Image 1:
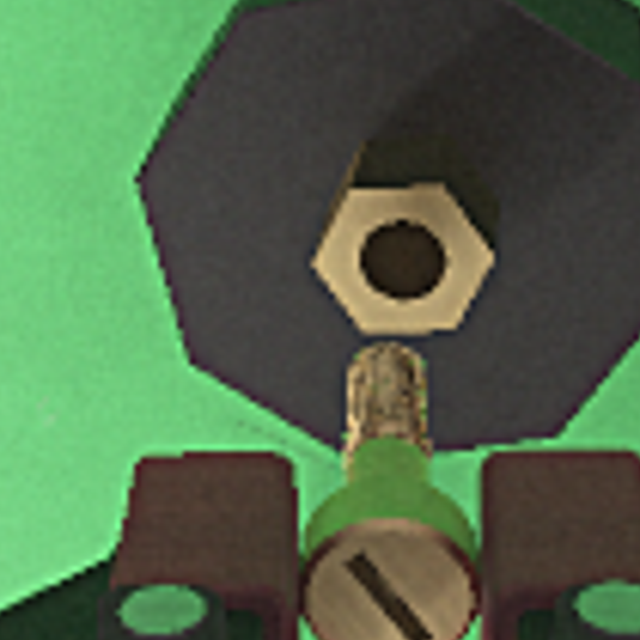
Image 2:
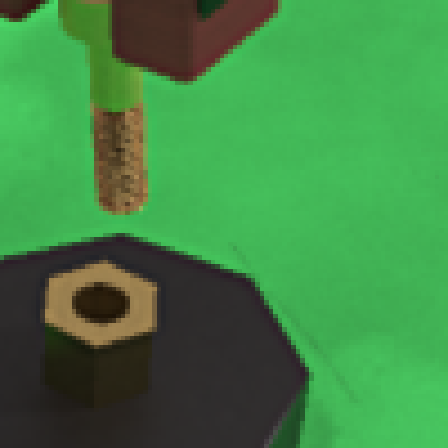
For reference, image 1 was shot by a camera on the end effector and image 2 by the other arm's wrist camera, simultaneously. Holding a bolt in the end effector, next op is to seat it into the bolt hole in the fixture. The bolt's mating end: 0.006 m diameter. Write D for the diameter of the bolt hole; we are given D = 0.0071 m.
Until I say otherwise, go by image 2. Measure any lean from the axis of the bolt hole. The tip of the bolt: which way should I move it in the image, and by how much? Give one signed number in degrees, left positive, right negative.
5.0°
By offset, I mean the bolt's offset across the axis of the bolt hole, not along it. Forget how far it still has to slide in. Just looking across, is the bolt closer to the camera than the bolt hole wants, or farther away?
farther away
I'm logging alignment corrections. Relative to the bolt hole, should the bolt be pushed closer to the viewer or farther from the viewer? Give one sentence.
It should be pushed closer to the viewer.
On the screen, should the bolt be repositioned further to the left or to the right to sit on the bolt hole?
It should be repositioned further to the left.
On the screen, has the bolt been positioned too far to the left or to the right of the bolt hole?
It has been positioned too far to the right.
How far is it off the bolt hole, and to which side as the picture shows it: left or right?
1.7 mm to the right
